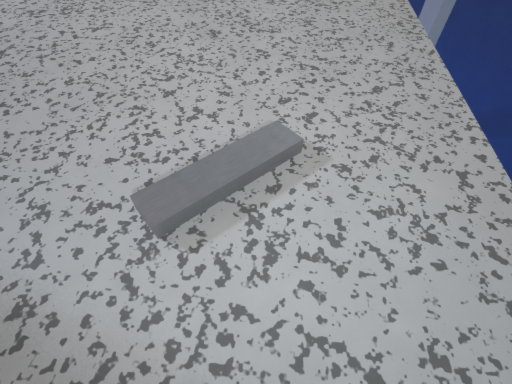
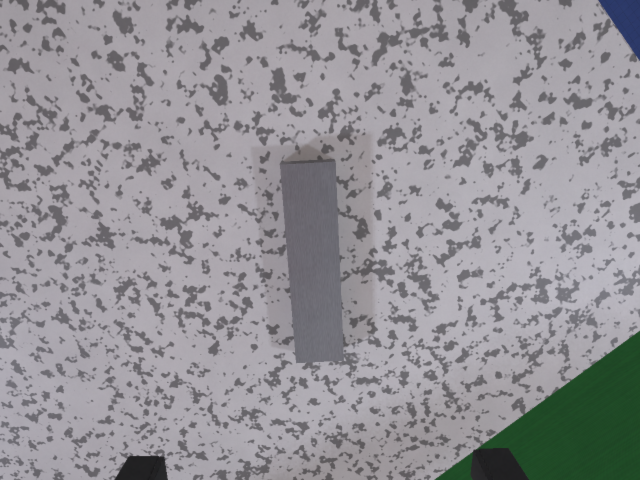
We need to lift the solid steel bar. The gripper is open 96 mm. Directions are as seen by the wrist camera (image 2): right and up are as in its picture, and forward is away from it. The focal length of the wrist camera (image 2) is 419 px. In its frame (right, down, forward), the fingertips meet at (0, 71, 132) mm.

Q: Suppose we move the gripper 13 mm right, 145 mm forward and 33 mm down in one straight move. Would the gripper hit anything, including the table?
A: No.

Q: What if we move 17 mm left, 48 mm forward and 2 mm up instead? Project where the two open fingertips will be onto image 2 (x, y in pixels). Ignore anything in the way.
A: (167, 403) and (391, 398)
